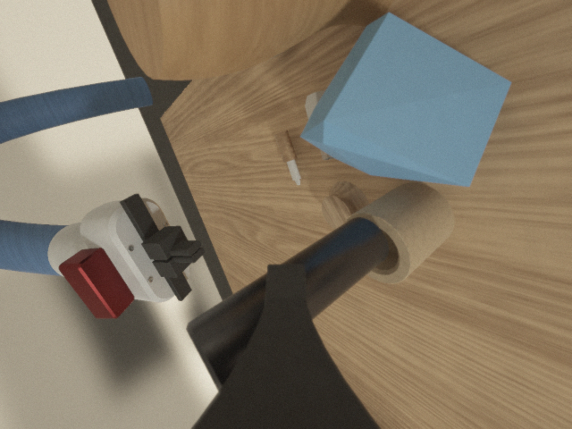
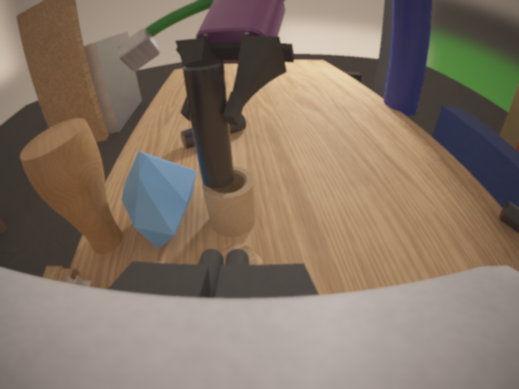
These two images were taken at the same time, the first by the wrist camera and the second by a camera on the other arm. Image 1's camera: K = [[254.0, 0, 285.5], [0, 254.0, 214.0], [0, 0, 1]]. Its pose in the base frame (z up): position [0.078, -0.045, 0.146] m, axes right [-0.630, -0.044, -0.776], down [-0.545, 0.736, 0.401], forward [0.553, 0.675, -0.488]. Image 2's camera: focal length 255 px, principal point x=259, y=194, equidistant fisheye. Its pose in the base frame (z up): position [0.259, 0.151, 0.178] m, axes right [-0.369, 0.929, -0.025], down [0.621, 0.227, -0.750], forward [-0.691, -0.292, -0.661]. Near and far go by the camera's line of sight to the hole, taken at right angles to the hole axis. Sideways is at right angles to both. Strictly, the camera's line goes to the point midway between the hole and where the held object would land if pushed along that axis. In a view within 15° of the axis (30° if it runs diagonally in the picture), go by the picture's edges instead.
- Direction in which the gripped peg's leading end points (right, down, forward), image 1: [0.78, -0.40, 0.49]
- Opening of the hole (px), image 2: x=227, y=180
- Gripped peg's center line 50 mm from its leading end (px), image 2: x=210, y=124
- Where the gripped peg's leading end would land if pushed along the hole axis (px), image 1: x=370, y=237
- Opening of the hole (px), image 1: x=372, y=249
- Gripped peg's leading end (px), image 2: x=218, y=179
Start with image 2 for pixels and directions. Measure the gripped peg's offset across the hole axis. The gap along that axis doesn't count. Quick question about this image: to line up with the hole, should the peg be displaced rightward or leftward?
It should be displaced rightward.
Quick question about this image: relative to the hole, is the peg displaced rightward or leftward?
It's displaced leftward.
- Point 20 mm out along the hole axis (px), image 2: x=225, y=160
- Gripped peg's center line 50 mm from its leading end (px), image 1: x=298, y=289
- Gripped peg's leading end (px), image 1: x=367, y=238
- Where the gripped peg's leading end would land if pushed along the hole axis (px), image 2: x=218, y=181
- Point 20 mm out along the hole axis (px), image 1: x=348, y=267
